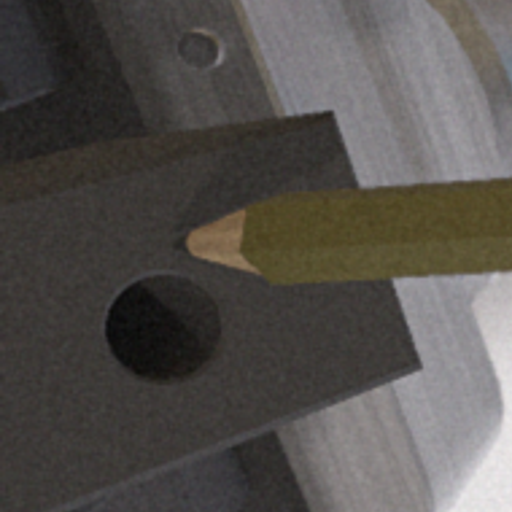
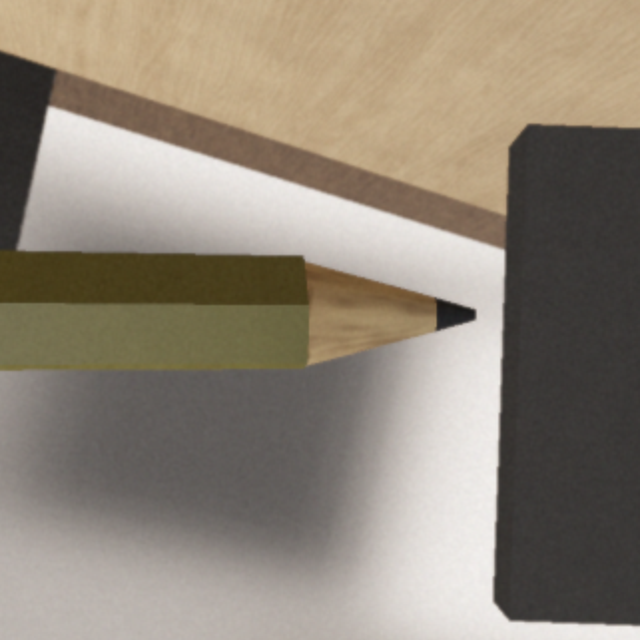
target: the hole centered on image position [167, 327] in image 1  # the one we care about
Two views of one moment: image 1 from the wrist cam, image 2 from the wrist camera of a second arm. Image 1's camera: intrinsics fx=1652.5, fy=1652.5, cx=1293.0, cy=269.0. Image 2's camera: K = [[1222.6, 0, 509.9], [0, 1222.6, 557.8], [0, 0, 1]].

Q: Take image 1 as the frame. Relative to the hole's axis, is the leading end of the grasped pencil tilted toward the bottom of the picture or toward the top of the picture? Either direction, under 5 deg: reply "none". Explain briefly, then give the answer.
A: Leading end at (174, 244)
30 mm back along its center line: (457, 227)
If it were straight, that would be at (368, 232)
The difference has a component of 3.9 px toward the top of the picture
At about 12.86 px/mm, that's 3.9 / 12.86 = 0.3 mm
Its tail end leans asin(0.3 / 30) = 1° that way, so its leading end points toward the bottom of the picture
=> none
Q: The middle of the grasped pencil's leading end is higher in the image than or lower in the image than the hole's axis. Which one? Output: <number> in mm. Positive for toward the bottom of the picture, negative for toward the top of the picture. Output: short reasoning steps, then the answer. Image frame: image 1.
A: Leading end at (174, 244), hole at (167, 327)
Gap along the axis ≈ 2.0 mm
Pushed straight in, it lands at (163, 245)
Its miss has a component of 81.8 px toward the top of the picture
Scale that way ≈ 11.64 px/mm
Offset = 81.8 / 11.64 = 7.0 mm
=> -7.0
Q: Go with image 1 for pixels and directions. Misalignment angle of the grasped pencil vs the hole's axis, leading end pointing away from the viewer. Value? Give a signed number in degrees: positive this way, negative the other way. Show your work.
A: Leading end at (174, 244)
30 mm back along its center line: (457, 227)
If it were straight, that would be at (368, 232)
The difference has a component of 96.3 px away from the viewer
At about 12.6 px/mm, that's 96.3 / 12.6 = 7.6 mm
Its tail end leans asin(7.6 / 30) = 15° that way, so its leading end points toward the viewer
=> -15
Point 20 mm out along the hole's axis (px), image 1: (289, 325)
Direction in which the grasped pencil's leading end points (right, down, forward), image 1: [-0.95, 0.04, 0.30]
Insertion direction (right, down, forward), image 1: [-0.85, 0.02, 0.53]
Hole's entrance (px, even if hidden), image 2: (501, 417)
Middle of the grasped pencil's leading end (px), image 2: (475, 314)
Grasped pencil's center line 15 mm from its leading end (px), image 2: (248, 313)
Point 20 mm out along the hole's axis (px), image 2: (213, 406)
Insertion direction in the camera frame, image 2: [1.00, 0.04, 0.00]
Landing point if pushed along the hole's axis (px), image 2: (504, 315)
